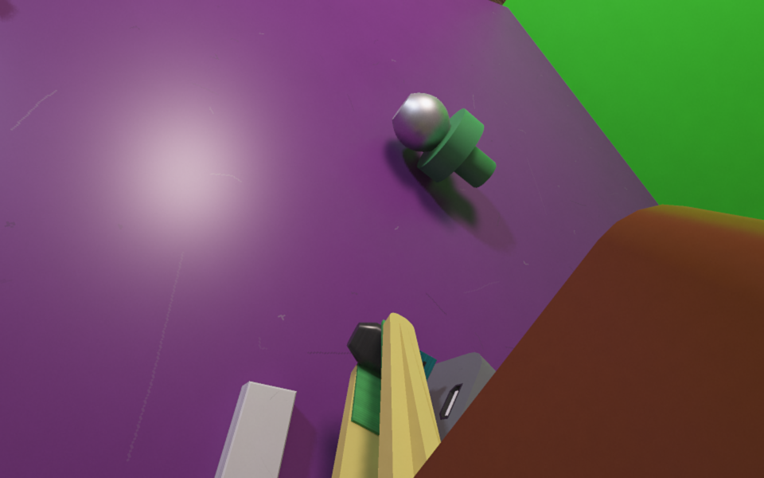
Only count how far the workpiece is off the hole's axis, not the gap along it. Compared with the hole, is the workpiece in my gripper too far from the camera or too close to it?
It's too far from the camera.
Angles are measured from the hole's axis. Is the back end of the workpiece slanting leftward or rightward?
It slants leftward.
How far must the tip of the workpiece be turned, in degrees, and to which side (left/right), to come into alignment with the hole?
16.0 degrees, left
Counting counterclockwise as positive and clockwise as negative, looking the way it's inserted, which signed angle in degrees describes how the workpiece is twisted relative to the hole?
-30.4°
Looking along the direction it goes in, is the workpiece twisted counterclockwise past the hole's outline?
No.
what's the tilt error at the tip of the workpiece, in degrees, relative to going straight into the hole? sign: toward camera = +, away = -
-2.1°
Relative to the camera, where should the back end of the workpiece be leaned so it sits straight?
Away from the camera
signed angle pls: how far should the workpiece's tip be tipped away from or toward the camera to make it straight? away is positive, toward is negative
-2.1°
